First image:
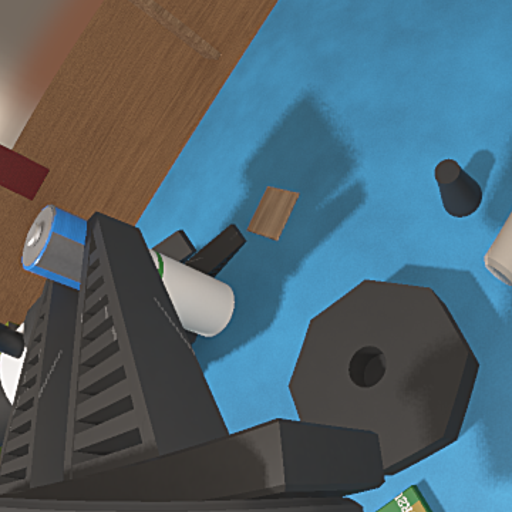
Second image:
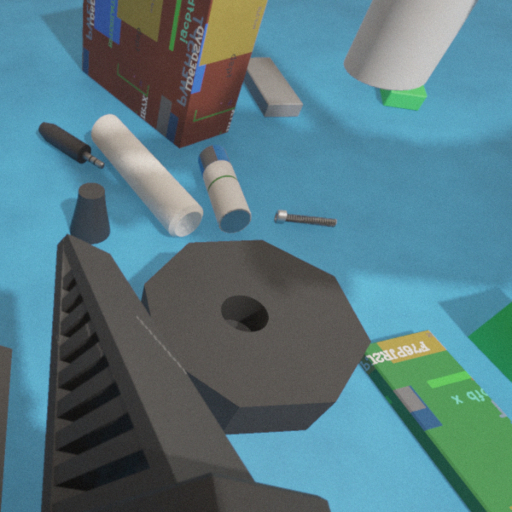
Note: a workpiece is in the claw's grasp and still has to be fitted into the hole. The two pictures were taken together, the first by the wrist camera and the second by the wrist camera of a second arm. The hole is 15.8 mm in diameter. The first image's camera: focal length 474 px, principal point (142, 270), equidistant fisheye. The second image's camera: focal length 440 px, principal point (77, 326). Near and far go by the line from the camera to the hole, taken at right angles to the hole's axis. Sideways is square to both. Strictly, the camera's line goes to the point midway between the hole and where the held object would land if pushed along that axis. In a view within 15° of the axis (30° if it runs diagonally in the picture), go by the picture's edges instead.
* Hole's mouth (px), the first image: (367, 366)
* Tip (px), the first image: (214, 309)
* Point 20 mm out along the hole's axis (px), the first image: (343, 354)
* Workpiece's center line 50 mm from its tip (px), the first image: (36, 236)
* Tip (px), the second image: (383, 71)
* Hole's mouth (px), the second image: (244, 313)
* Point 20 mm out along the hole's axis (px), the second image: (265, 271)
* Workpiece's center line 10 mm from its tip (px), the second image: (418, 9)
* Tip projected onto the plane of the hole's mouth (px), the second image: (246, 326)
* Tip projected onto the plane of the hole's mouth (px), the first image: (353, 372)
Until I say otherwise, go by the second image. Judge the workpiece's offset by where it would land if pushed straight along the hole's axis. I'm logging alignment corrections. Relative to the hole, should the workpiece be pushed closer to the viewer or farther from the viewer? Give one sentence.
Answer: It should be pushed farther from the viewer.
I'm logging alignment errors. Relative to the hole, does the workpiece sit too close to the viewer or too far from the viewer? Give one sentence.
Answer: It sits too close to the viewer.
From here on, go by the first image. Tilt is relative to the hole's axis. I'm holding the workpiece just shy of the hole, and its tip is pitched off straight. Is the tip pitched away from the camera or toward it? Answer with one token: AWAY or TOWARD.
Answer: TOWARD
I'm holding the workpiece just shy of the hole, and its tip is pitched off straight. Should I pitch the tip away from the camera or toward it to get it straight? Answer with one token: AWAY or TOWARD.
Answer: AWAY
